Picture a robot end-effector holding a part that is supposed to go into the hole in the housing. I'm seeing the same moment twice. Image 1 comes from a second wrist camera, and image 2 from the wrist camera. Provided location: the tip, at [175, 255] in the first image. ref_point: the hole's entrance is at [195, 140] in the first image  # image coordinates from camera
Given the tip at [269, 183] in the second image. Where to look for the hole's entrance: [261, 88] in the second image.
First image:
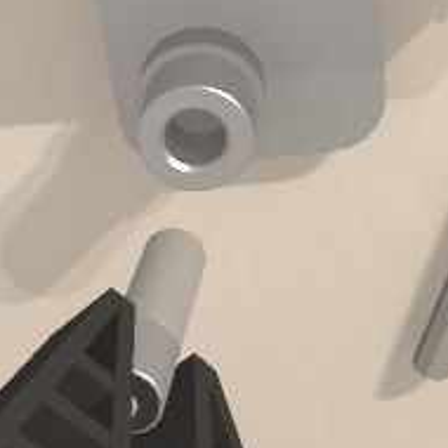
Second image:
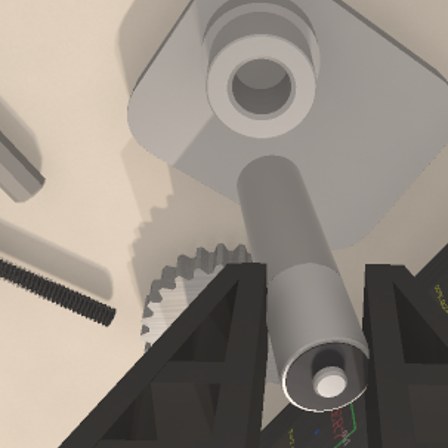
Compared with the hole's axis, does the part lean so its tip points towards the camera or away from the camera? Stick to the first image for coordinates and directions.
away
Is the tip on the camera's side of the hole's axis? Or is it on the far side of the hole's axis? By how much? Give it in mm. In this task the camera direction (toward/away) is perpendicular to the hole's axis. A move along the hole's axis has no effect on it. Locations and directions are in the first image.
0 mm
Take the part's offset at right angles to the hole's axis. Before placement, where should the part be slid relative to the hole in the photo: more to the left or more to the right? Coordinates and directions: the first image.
It should be slid more to the right.
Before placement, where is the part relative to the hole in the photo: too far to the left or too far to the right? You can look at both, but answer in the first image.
It's too far to the left.
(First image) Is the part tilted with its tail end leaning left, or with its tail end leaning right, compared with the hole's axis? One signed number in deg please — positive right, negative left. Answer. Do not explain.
-5.3
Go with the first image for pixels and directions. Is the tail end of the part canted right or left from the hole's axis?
left
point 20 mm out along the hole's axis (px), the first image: [188, 190]
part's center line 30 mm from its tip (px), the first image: [143, 348]
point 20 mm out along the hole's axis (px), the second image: [263, 128]
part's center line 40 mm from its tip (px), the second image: [321, 353]
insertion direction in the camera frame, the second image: [-0.09, -0.46, 0.88]
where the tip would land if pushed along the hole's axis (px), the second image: [264, 85]
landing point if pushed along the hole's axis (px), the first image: [190, 140]
